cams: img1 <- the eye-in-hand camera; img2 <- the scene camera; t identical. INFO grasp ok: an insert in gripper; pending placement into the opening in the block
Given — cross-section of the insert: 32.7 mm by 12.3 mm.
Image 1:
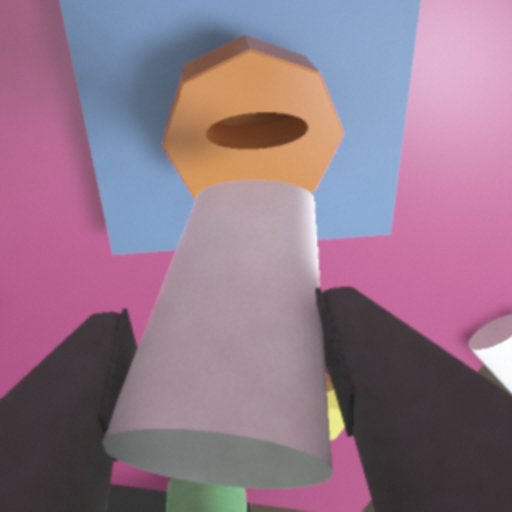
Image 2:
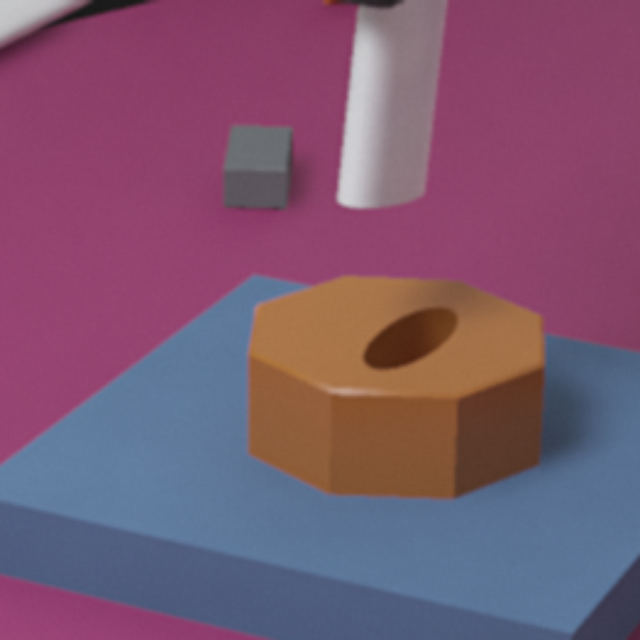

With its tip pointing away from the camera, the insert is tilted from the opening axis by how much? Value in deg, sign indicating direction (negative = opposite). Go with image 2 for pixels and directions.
-10

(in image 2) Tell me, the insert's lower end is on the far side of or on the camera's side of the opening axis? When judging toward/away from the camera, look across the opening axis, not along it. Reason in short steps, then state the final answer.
Image 2: tip at (381, 194), opening at (411, 337)
Image 1: tip at (253, 199), opening at (257, 131)
Let g be the gap along the axis, d the offset away from image 2's camera, and s the offset to the right in image 2
s ≈ -6.3 mm
In image 2 it looks 26.7 mm out along the axis: 0.92 g + 0.39 d = 26.7
In image 1 it looks -5.9 mm across the axis (right is positive): -0.98 d - 0.19 s = -5.9
Solving: g = 26.0 mm, d = 7.2 mm
Final answer: Far side

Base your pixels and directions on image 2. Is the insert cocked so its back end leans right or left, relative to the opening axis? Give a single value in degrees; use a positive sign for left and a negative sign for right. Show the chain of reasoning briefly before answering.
Tip at (381, 194)
30 mm back along its center line: (400, 34)
If it were straight, that would be at (385, 39)
The difference has a component of 14.0 px right
At about 5.42 px/mm, that's 14.0 / 5.42 = 2.6 mm
Its back end leans asin(2.6 / 30) = 5° that way, so its tip points left
Final answer: -5

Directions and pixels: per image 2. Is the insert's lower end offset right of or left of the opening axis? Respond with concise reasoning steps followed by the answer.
Tip at (381, 194), opening at (411, 337)
Gap along the axis ≈ 25.9 mm
Pushed straight in, it lands at (378, 321)
Its miss has a component of 33.1 px left
Scale that way ≈ 5.21 px/mm
Offset = 33.1 / 5.21 = 6.4 mm
Final answer: Left

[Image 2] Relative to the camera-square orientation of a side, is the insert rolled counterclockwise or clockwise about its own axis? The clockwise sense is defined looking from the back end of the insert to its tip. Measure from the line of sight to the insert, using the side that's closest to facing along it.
Clockwise

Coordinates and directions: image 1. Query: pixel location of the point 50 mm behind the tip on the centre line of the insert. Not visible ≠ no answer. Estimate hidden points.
(227, 361)

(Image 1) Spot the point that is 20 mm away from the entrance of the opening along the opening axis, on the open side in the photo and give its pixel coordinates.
(265, 160)

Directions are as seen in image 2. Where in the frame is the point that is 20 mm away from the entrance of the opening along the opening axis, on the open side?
(414, 239)

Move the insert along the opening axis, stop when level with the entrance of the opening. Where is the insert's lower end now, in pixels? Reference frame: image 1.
(245, 155)

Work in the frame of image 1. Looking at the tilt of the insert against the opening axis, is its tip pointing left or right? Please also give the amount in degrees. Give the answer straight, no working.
Right, 11°

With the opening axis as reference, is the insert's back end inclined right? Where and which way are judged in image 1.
No

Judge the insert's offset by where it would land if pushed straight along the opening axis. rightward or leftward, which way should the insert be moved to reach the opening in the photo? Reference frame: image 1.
rightward

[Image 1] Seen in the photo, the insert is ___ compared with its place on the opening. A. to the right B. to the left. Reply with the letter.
B
